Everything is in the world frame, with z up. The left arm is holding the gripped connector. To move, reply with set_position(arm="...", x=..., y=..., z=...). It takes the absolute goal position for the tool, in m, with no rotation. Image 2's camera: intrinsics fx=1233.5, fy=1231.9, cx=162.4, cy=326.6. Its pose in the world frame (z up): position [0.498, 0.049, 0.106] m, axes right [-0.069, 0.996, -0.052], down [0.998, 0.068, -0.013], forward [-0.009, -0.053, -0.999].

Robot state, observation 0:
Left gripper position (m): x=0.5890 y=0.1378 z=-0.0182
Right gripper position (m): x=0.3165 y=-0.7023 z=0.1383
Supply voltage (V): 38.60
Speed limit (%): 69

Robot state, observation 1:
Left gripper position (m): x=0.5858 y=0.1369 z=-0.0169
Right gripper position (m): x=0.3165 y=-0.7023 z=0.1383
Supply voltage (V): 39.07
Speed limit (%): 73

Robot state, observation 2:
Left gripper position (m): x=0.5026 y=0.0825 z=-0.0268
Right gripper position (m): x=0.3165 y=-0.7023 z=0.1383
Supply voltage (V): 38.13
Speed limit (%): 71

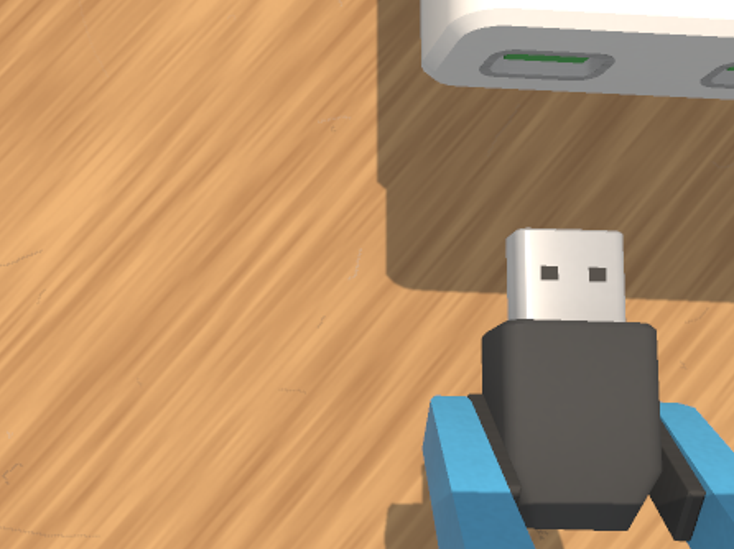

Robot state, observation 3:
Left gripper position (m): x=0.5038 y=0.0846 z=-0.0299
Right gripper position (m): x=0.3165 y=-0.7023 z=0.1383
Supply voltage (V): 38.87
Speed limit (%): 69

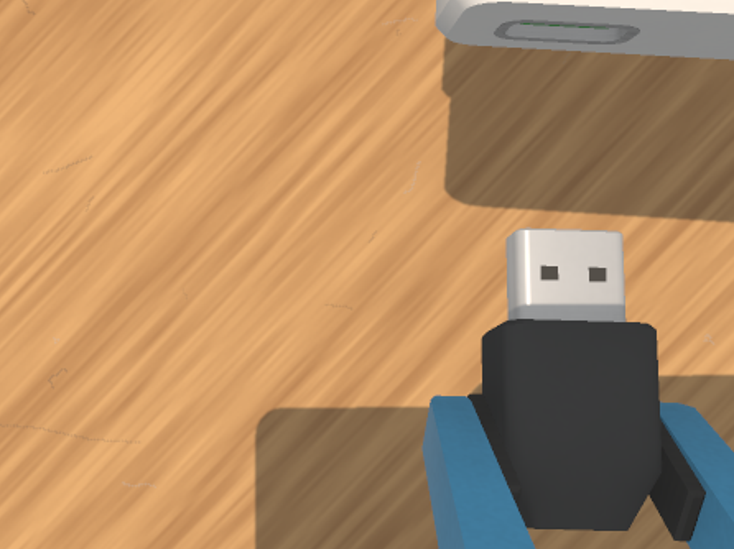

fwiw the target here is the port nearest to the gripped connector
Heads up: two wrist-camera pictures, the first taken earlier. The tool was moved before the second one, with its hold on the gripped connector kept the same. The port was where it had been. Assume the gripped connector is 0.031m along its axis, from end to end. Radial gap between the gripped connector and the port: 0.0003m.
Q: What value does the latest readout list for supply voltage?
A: 38.87 V
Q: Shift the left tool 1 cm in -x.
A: set_position(arm="left", x=0.4938, y=0.0846, z=-0.0299)
